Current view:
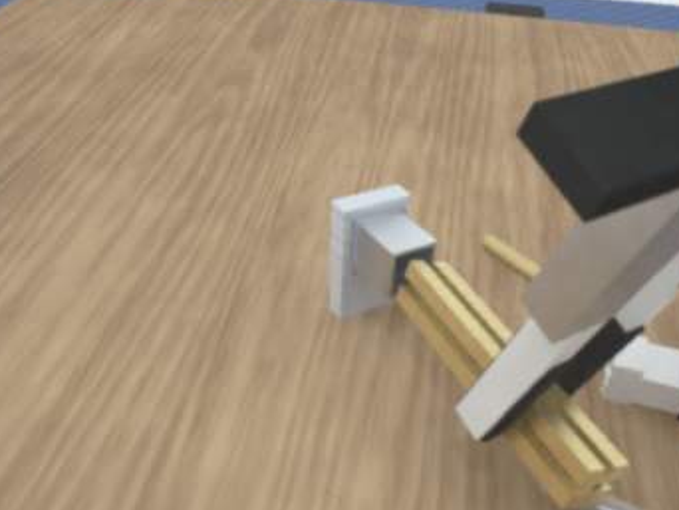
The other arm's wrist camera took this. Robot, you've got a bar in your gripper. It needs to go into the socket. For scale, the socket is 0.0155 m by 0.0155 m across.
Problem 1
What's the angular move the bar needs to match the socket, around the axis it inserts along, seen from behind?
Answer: 14.3 degrees counterclockwise

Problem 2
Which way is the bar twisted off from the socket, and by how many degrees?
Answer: Clockwise, 14.3°

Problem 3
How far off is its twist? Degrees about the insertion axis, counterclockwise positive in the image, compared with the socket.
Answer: -14.3

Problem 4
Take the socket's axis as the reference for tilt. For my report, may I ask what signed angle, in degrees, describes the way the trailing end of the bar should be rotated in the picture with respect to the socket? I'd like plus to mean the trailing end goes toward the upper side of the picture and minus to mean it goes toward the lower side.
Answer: +6.0°

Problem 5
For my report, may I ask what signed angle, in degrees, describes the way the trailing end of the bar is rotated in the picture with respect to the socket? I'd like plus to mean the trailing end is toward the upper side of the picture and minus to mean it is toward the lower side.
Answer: -6.0°

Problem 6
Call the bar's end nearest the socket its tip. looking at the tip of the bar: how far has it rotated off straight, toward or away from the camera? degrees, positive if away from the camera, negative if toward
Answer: +3.1°

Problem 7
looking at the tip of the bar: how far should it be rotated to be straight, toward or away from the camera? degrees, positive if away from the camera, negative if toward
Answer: -3.1°

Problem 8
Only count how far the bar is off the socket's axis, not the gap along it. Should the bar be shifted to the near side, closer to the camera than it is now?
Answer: Yes

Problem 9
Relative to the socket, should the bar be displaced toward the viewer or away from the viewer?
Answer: Toward the viewer

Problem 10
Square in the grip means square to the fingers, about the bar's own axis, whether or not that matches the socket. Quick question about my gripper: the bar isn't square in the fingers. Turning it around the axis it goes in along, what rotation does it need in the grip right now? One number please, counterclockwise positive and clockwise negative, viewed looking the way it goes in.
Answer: 14.1°

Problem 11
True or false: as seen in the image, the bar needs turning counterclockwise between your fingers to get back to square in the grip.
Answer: True

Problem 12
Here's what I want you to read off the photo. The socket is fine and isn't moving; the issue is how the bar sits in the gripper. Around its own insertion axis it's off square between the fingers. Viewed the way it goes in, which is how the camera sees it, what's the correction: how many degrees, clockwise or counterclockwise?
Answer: 14.1 degrees counterclockwise
